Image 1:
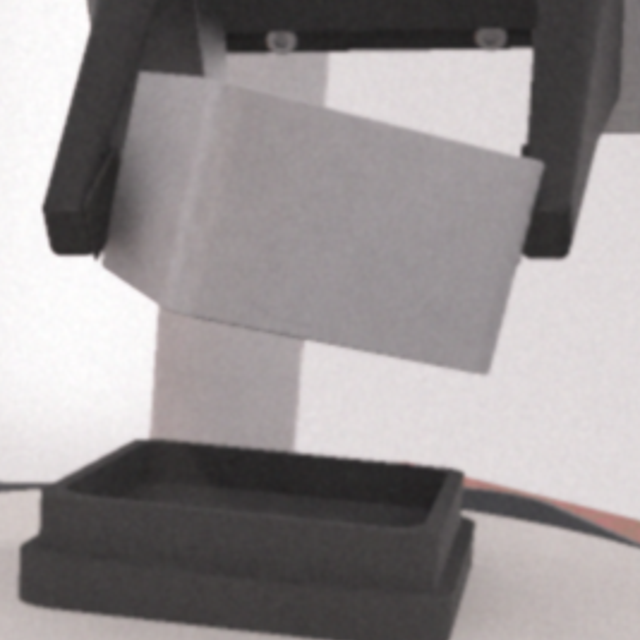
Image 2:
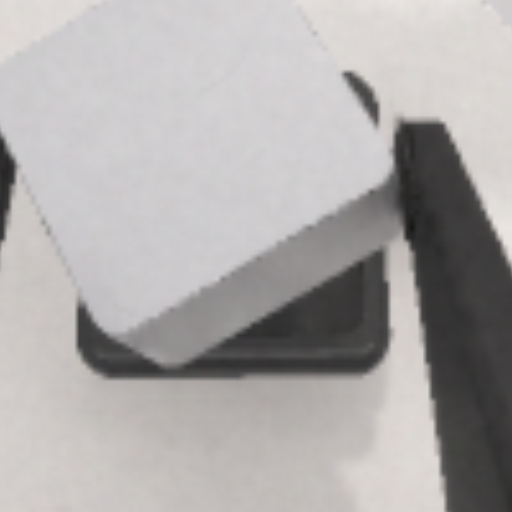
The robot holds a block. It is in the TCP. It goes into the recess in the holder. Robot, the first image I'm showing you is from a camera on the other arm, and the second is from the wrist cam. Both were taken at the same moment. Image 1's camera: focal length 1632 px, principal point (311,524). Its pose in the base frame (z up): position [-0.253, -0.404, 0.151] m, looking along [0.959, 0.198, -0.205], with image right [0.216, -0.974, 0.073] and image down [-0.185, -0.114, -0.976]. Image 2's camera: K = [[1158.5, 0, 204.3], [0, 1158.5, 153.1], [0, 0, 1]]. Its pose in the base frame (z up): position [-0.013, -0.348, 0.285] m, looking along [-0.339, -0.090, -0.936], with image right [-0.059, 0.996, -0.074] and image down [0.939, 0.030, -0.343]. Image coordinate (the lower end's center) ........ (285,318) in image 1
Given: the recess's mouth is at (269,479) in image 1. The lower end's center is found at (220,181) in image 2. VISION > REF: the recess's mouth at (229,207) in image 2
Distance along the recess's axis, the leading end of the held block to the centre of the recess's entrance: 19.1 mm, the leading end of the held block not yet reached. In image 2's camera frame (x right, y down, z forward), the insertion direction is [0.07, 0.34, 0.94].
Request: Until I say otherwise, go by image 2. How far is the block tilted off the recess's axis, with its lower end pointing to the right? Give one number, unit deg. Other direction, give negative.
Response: 9
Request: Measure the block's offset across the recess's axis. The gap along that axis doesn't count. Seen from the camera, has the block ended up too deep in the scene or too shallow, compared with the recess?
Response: Too shallow
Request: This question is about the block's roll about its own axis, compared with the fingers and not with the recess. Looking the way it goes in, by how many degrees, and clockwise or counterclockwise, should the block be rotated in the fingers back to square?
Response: It should be rotated 28° clockwise back to square.
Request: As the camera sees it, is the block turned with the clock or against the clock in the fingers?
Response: against
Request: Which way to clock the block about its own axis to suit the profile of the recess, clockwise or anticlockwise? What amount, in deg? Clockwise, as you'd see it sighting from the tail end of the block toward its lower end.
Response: 28 deg clockwise
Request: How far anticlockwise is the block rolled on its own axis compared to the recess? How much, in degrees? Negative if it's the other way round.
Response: 28
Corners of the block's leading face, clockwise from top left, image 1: (94,264), (378,323), (500,379), (166,312)
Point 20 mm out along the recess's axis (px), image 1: (281,312)
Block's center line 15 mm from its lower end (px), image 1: (315,192)
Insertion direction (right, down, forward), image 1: [-0.07, 0.98, 0.20]
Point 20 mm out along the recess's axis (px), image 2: (221,163)
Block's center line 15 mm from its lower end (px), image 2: (194,146)
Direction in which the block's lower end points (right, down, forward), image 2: [0.23, 0.32, 0.92]
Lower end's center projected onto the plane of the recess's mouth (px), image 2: (227,221)
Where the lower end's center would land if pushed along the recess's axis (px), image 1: (274,476)
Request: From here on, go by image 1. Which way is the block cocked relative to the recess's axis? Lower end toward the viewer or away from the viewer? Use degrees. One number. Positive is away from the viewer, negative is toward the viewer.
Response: 1
